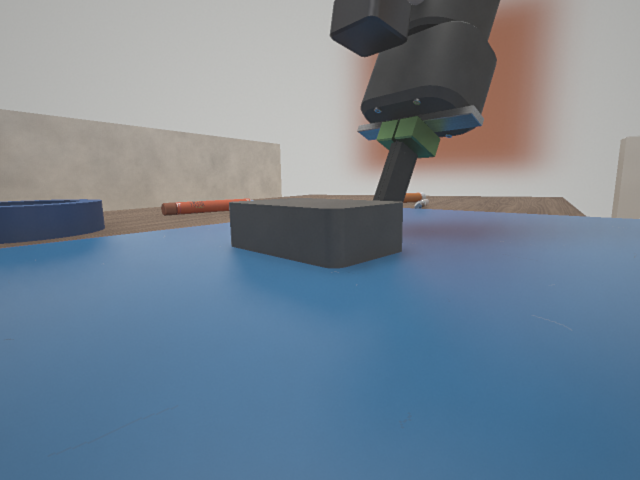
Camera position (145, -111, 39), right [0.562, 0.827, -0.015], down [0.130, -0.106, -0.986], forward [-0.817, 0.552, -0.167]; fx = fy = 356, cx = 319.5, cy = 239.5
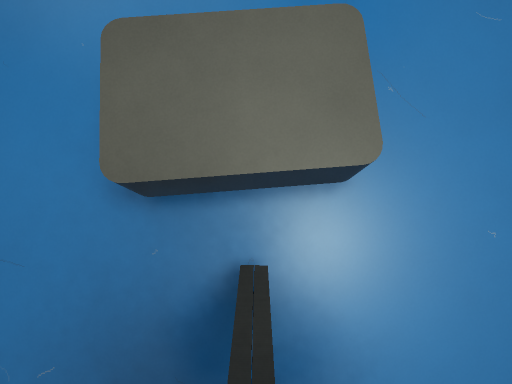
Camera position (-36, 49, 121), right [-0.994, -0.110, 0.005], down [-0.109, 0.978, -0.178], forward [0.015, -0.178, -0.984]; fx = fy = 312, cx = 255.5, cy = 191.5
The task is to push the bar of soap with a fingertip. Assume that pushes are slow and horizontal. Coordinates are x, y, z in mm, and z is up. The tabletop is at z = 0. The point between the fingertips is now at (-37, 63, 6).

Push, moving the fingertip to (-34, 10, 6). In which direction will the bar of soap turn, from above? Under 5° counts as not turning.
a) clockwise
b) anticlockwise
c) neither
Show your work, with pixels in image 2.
The push goes from (253, 291) to (261, 145).
In image 2, it goes mostly up.
The center of mass is at (239, 106). Projected to the push's height, it's at (240, 114).
The push's line passes right of the center of mass.
Pushing up, right of the center of mass, turns it counterclockwise.
Answer: b
